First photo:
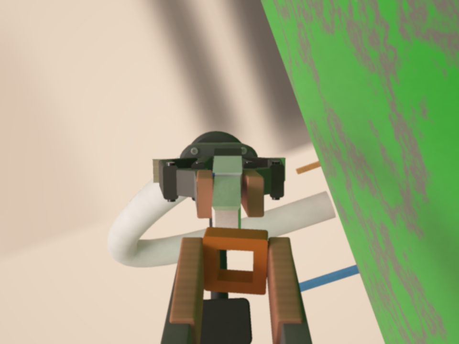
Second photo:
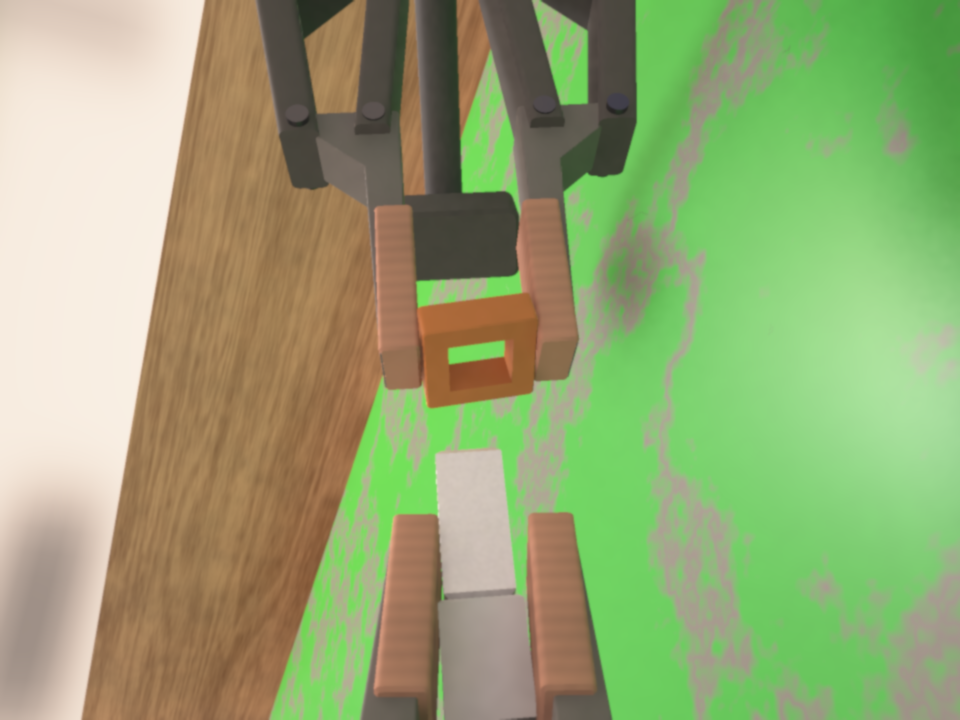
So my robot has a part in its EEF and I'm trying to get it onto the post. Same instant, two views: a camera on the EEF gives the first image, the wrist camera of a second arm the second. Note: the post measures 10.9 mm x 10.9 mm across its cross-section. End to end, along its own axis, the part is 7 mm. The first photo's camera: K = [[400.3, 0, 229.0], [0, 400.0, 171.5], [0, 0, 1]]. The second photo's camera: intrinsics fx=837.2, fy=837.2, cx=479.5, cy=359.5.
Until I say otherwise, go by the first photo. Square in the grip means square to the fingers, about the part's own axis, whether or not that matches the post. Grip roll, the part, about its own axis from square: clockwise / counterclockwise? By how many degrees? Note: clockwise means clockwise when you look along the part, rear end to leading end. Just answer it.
0°
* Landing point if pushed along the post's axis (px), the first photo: (236, 223)
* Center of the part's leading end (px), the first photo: (236, 255)
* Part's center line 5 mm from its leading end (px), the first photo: (235, 263)
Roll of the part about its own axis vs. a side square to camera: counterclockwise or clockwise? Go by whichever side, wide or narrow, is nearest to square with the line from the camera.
Counterclockwise
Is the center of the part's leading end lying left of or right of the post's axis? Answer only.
Right
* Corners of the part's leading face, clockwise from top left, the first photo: (206, 226), (268, 229), (266, 282), (207, 278)
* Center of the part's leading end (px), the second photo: (481, 366)
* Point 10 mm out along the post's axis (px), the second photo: (463, 411)
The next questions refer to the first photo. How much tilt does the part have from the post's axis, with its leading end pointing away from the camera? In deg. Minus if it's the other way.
+8
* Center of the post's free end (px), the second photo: (467, 461)
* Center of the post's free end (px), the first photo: (226, 220)
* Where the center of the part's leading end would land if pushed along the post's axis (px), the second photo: (490, 455)
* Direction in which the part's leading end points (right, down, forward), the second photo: [0.19, 0.72, -0.66]
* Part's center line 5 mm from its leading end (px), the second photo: (475, 346)
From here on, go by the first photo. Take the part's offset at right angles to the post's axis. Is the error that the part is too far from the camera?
Yes
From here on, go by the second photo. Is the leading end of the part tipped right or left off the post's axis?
Right
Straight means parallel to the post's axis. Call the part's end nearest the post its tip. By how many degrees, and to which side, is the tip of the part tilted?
7° to the right
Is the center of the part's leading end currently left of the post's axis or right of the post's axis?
Right
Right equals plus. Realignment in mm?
-3.9 mm
